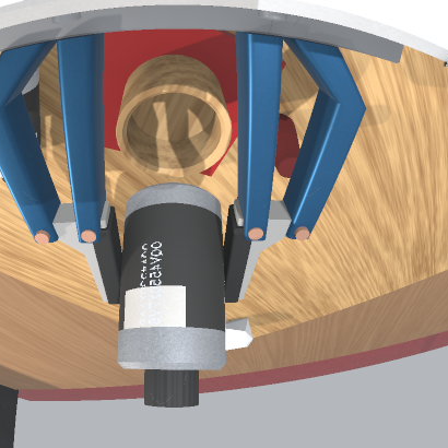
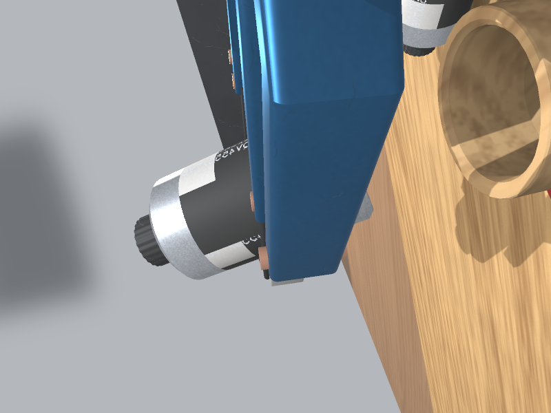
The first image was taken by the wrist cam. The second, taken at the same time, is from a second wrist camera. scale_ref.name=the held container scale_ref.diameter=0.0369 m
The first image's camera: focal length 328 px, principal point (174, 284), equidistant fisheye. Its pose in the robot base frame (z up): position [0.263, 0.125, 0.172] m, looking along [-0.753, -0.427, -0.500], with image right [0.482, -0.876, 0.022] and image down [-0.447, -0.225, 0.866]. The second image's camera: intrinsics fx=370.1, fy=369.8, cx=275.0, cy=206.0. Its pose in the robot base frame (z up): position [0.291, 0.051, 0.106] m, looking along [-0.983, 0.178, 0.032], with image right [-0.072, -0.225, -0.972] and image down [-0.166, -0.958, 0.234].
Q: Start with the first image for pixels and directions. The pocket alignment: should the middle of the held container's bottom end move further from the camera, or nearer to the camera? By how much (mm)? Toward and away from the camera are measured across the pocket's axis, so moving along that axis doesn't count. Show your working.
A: The first image: leading end at (173, 205), pocket at (174, 135)
The second image: leading end at (353, 158), pocket at (480, 109)
Let g be the gap along the axis, d the offset away from the first image's camera, and s the offset to the right in the first image
s ≈ -1.2 mm
In the first image it looks 27.1 mm out along the axis: 0.56 g + 0.83 d + 0.01 s = 27.1
In the second image it looks 34.7 mm out along the axis: 0.87 g + 0.33 d - 0.36 s = 34.7
Solving: g = 36.3 mm, d = 8.2 mm
=> 8.2 mm nearer

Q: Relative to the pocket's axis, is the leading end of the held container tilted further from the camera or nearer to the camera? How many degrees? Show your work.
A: If it were straight, the held container would be seen about 46° from end-on
It's seen about 61° from end-on
Its tail end leans 61 - 46 = 15° further from the camera, so its leading end points nearer to the camera
=> 15° nearer

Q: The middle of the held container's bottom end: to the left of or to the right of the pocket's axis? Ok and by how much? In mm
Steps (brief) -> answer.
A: Leading end at (173, 205), pocket at (174, 135)
Gap along the axis ≈ 36.1 mm
Pushed straight in, it lands at (172, 150)
Its miss has a component of 2.6 px to the left
Scale that way ≈ 2.2 px/mm
Offset = 2.6 / 2.2 = 1.2 mm
=> 1.2 mm left

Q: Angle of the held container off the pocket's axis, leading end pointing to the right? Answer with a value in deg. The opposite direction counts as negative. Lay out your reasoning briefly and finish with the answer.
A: Leading end at (173, 205)
50 mm back along its center line: (172, 334)
If it were straight, that would be at (176, 324)
The difference has a component of 5.4 px to the left
At about 3.06 px/mm, that's 5.4 / 3.06 = 1.8 mm
Its tail end leans asin(1.8 / 50) = 2° that way, so its leading end points to the right
=> +2
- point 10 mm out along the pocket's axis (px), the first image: (174, 148)
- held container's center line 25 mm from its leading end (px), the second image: (278, 189)
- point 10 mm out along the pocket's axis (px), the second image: (445, 117)
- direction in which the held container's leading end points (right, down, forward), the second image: [0.90, -0.36, -0.25]
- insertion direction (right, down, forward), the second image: [0.97, -0.23, -0.03]
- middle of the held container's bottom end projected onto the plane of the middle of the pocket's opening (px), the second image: (471, 129)

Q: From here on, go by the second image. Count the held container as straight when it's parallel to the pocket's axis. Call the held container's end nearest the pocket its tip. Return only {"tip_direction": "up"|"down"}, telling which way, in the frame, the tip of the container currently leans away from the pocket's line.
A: {"tip_direction": "up"}

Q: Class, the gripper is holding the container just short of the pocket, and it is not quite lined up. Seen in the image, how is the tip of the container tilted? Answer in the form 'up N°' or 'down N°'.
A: up 9°
